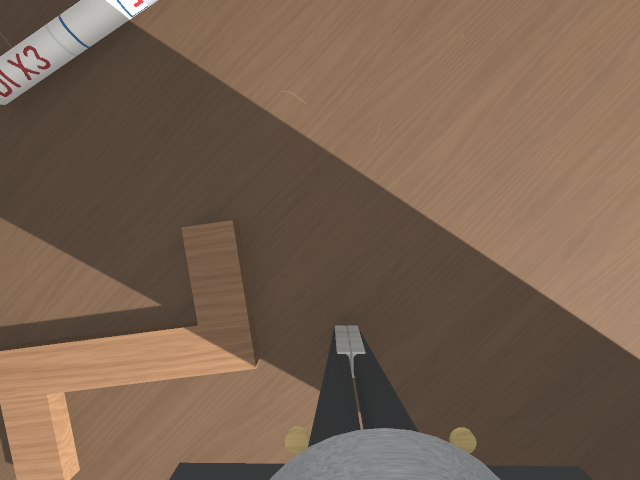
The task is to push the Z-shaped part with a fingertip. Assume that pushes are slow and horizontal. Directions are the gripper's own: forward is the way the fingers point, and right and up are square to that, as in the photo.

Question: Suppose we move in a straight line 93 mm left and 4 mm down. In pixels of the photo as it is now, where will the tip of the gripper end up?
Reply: (188, 341)

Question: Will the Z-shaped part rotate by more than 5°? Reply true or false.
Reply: false
